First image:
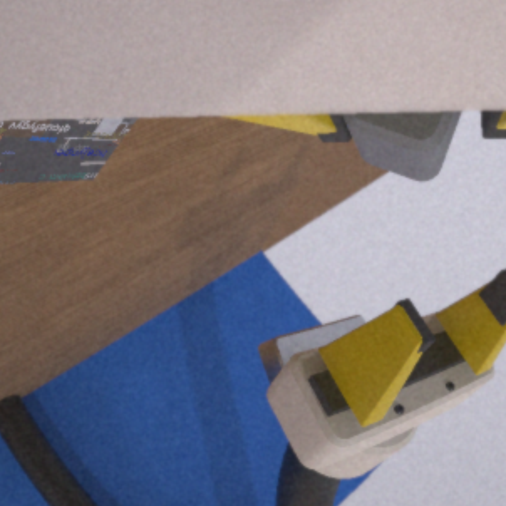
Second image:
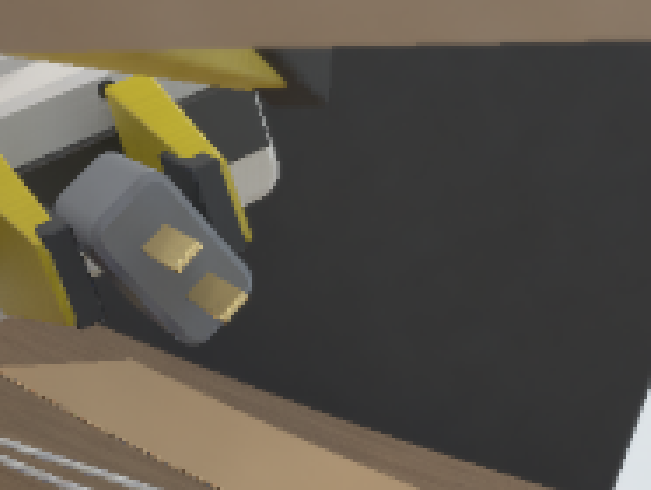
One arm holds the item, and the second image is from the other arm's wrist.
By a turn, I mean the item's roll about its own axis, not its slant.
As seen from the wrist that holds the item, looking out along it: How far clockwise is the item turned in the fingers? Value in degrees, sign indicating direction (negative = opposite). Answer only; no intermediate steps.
21

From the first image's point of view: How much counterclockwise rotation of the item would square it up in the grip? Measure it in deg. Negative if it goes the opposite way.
21
